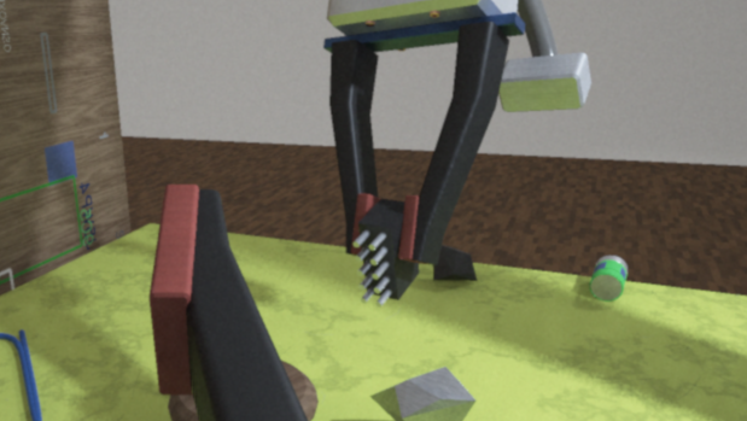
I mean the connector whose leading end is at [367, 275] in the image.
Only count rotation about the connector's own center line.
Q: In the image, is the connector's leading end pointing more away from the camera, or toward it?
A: Toward
